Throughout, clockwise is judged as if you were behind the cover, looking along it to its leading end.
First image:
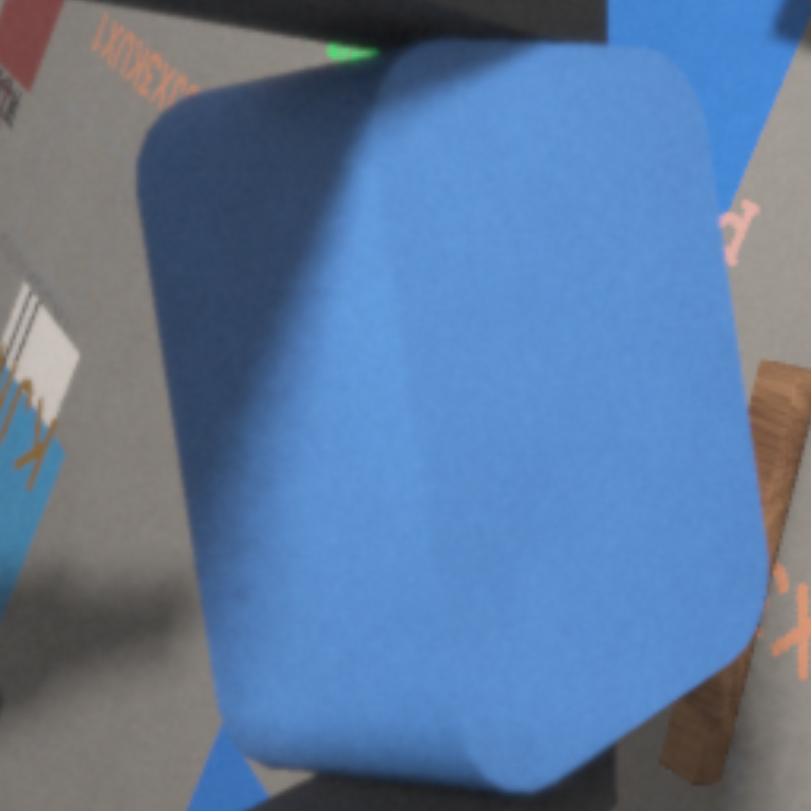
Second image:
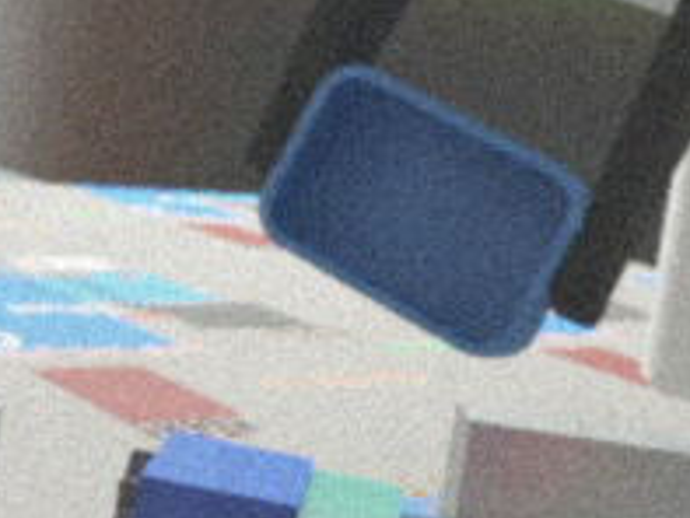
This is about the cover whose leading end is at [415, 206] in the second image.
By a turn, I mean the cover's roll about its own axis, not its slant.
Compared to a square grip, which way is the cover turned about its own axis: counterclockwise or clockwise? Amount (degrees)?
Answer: 6 degrees counterclockwise
